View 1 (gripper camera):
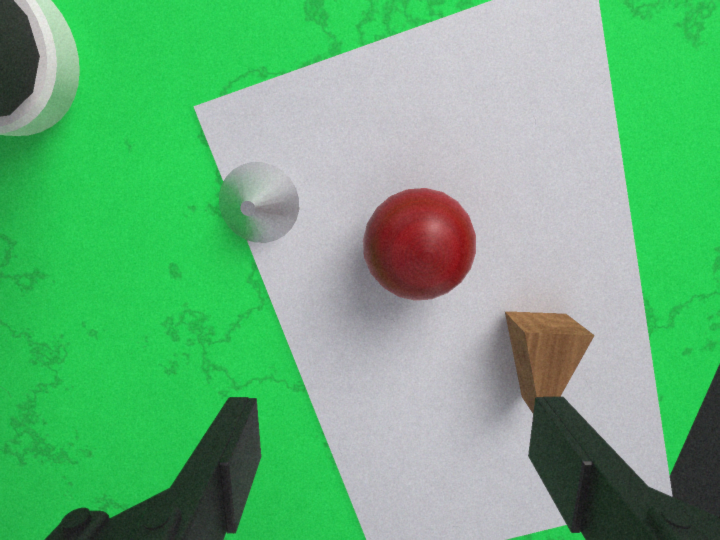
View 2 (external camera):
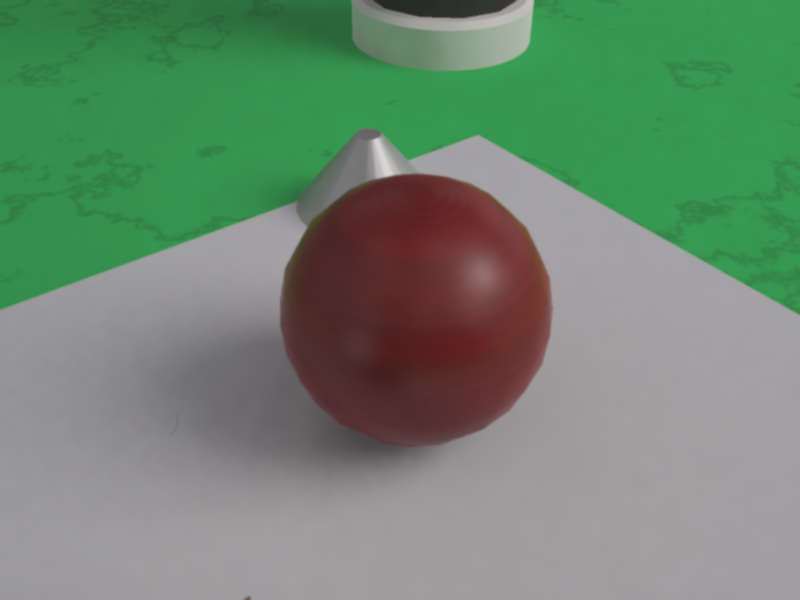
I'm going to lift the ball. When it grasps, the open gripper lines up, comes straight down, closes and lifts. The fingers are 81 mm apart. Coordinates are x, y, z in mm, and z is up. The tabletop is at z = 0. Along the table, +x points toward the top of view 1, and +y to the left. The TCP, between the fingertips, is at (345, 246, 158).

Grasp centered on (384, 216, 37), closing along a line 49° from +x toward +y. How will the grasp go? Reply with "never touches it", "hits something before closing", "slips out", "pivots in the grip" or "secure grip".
secure grip
